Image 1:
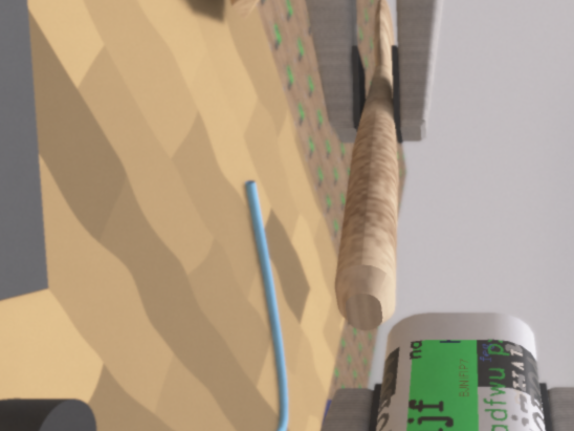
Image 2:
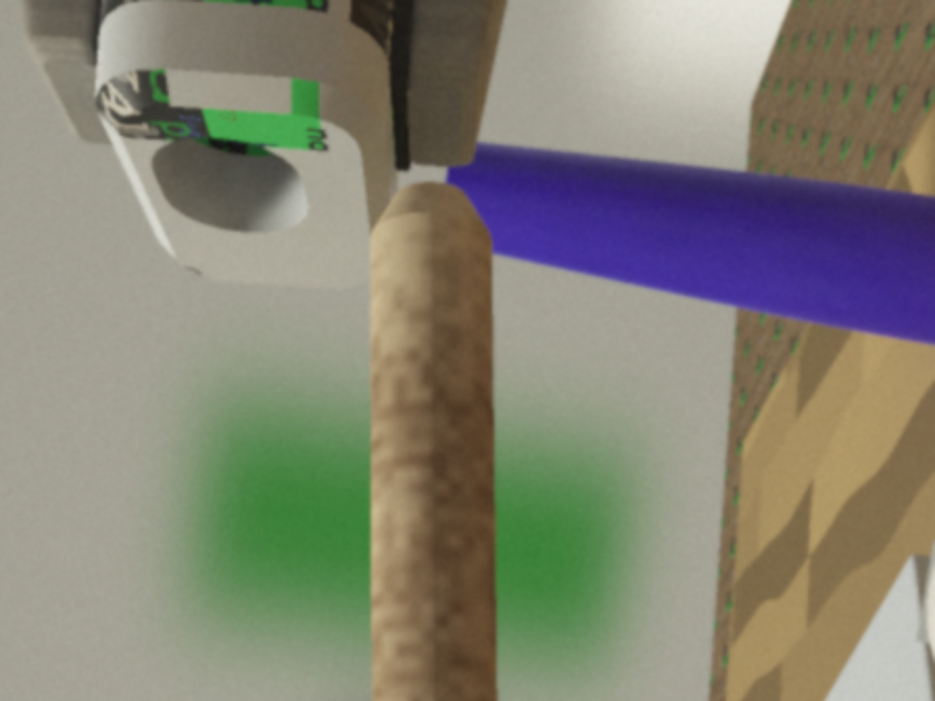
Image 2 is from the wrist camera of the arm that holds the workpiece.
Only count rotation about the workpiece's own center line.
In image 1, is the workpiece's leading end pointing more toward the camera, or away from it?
Toward

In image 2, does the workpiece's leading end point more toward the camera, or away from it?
Away
